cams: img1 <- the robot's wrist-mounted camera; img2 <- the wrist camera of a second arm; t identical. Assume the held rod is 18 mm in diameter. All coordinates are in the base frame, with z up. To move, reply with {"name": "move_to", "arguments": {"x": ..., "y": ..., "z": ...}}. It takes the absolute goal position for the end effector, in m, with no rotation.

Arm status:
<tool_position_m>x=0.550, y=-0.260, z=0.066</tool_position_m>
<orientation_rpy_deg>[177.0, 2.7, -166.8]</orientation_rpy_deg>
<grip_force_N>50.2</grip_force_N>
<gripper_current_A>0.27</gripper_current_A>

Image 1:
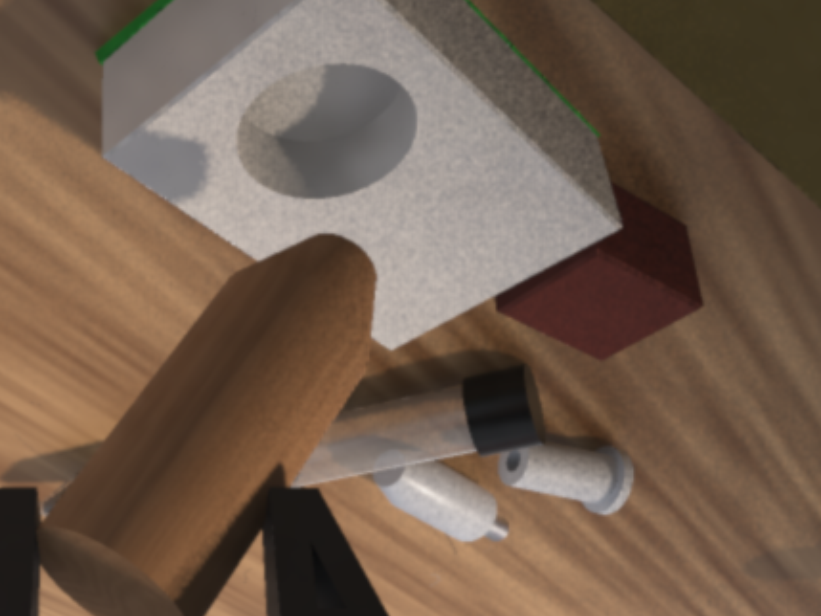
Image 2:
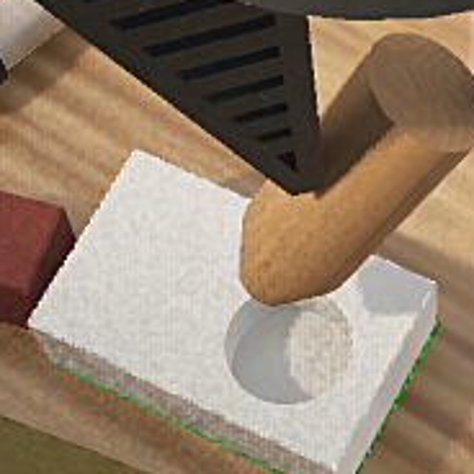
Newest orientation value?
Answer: [177.0, 2.7, -166.8]

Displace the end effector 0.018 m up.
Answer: {"name": "move_to", "arguments": {"x": 0.550, "y": -0.260, "z": 0.084}}
